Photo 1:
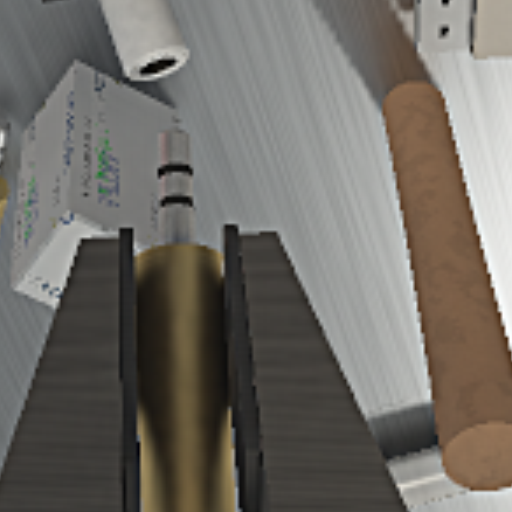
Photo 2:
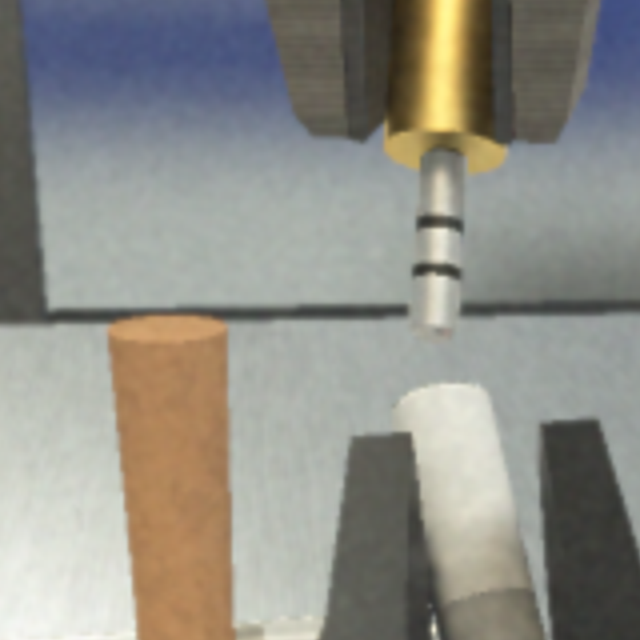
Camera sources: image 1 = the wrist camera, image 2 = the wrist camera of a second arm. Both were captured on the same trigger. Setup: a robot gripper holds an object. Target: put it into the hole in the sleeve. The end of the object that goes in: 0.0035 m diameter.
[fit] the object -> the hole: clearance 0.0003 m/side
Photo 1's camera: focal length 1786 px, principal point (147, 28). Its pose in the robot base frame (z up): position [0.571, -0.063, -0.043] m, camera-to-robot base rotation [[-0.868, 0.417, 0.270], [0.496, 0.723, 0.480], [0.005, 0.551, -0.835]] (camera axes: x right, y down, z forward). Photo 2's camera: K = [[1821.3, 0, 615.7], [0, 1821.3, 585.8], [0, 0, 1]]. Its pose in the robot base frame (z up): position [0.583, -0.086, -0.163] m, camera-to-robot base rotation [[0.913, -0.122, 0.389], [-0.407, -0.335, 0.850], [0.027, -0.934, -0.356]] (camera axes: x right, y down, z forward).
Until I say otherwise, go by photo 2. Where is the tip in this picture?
(432, 338)
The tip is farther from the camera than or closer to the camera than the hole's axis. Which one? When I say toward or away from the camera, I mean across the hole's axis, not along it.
farther
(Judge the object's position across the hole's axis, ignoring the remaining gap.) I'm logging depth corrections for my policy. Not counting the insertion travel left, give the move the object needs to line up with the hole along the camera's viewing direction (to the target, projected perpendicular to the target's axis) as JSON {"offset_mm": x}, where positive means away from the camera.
{"offset_mm": -3.7}
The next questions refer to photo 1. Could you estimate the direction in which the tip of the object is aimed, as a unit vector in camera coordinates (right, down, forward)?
[-0.03, -0.88, 0.47]
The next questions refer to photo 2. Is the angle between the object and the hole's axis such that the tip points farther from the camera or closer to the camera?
farther
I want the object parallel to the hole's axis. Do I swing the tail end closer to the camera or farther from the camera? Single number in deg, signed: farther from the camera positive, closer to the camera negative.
8
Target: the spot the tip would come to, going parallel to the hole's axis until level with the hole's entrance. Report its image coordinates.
(451, 418)
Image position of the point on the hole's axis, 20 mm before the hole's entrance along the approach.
(380, 148)
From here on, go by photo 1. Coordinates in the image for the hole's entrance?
(157, 66)
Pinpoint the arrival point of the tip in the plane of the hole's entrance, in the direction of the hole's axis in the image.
(154, 79)
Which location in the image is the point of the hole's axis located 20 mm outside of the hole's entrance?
(221, 244)
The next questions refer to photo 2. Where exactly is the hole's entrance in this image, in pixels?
(438, 402)
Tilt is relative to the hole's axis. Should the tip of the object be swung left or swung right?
It should be swung right.
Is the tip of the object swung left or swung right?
It's swung left.
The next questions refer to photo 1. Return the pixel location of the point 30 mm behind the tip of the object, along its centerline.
(184, 415)
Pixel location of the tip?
(173, 133)
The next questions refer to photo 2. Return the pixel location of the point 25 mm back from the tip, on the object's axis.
(453, 10)
